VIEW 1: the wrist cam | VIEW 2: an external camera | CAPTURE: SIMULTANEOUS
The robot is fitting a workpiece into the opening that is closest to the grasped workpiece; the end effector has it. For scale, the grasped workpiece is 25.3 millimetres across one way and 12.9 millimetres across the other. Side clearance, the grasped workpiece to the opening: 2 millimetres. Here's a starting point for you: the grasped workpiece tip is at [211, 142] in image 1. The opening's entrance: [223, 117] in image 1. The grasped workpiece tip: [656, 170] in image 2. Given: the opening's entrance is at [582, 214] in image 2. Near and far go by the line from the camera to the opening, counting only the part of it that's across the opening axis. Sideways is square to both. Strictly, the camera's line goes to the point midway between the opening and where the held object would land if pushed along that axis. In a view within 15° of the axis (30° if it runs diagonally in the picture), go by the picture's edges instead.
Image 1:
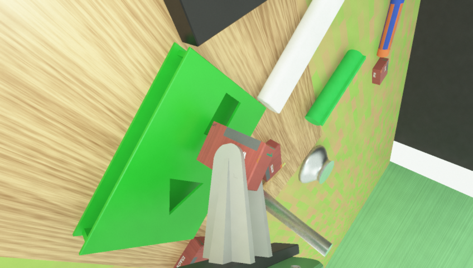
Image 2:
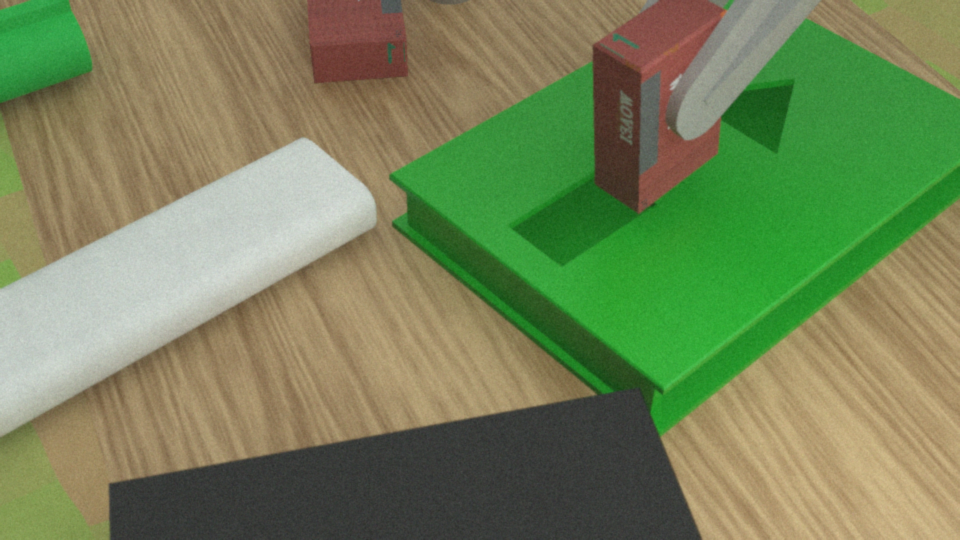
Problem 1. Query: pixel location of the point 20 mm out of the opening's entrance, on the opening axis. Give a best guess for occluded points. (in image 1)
[244, 129]
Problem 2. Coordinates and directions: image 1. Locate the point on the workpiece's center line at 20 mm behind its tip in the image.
[234, 154]
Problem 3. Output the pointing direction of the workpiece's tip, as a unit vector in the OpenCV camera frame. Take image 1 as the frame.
[-0.73, -0.32, 0.60]
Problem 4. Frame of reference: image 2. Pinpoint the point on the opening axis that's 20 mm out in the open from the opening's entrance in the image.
[588, 143]
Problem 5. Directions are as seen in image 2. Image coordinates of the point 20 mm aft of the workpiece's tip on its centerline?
[659, 101]
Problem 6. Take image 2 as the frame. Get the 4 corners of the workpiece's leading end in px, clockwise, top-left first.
[598, 186], [673, 131], [713, 155], [638, 212]
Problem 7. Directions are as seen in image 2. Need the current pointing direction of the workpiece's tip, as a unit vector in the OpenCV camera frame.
[0.08, 0.66, 0.75]
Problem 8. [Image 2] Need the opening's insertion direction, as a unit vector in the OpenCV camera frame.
[0.00, 0.70, 0.71]
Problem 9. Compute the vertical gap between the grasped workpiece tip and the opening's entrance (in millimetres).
6.4
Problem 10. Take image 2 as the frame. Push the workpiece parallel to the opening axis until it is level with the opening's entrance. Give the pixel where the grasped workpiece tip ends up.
[653, 192]
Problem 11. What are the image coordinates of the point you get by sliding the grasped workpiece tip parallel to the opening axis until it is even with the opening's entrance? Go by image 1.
[205, 138]
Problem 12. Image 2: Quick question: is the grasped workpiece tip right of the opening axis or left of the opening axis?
right
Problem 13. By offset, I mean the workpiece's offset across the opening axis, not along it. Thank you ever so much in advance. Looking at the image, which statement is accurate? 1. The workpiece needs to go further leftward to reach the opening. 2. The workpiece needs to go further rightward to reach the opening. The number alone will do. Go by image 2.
1
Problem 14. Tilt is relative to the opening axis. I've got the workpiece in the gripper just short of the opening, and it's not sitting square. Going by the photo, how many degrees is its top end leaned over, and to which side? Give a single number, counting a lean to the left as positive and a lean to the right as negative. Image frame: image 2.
5°
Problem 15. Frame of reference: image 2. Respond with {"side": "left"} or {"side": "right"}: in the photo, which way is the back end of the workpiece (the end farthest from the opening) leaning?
{"side": "left"}
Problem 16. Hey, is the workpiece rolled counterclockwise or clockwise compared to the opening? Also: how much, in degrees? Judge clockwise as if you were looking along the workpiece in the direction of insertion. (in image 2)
0°
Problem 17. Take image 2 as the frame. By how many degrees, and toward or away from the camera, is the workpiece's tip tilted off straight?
4 degrees, away from the camera.
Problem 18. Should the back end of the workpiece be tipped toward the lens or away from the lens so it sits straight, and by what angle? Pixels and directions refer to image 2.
Away from the lens, 4°
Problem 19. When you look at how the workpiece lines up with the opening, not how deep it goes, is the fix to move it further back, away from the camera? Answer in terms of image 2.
No
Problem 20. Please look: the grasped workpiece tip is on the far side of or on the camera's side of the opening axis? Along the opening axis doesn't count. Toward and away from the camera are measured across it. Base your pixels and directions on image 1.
camera's side
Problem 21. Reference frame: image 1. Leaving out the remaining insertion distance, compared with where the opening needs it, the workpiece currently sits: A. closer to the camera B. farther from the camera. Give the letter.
A
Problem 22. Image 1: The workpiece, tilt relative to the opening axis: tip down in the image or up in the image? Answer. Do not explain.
down
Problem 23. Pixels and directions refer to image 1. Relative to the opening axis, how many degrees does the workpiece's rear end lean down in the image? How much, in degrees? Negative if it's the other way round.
-6
